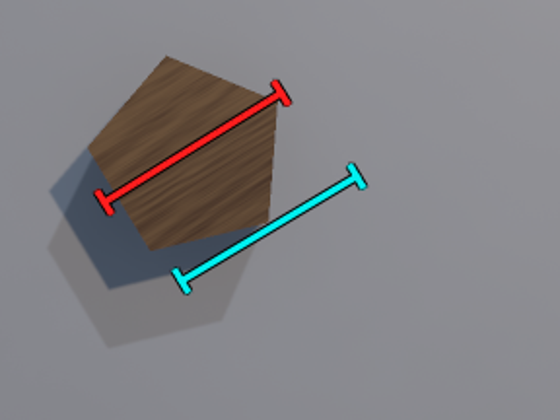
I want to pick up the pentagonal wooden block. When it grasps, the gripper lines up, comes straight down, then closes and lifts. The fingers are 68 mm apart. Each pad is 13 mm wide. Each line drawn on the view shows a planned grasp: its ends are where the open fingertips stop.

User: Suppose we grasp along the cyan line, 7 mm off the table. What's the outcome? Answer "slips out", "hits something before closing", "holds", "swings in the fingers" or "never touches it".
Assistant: slips out
